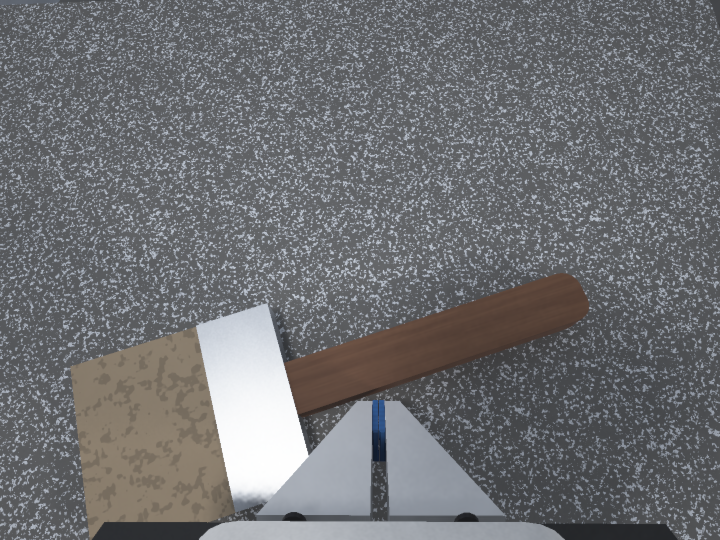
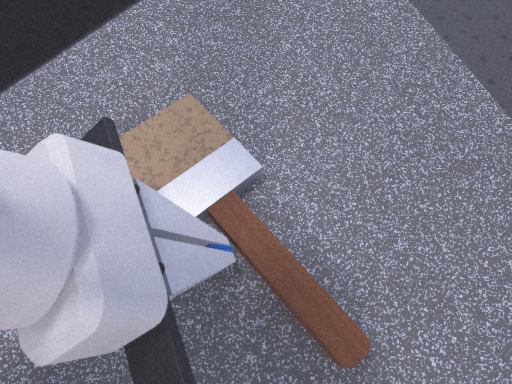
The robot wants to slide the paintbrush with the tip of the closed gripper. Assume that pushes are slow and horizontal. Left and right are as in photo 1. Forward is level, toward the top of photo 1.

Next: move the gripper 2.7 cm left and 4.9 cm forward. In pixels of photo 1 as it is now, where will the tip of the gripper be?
(303, 276)

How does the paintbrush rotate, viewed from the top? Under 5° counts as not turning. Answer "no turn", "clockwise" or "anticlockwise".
anticlockwise

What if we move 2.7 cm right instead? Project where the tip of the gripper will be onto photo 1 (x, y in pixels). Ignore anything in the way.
(458, 413)

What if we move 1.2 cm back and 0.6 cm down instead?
(379, 451)

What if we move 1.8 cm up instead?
(378, 408)
